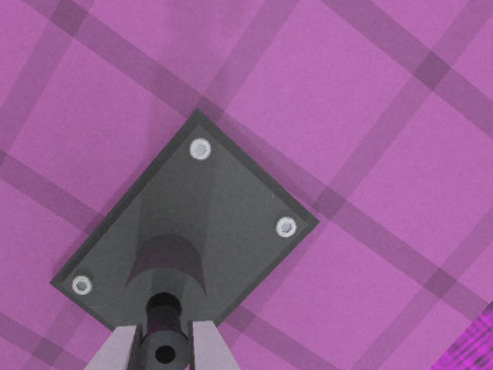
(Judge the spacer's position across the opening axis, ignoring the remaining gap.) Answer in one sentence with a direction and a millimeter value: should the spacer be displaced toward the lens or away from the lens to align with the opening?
It should be displaced 1 mm toward the lens.
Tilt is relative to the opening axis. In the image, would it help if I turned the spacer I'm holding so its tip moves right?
Yes
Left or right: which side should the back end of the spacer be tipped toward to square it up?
Left
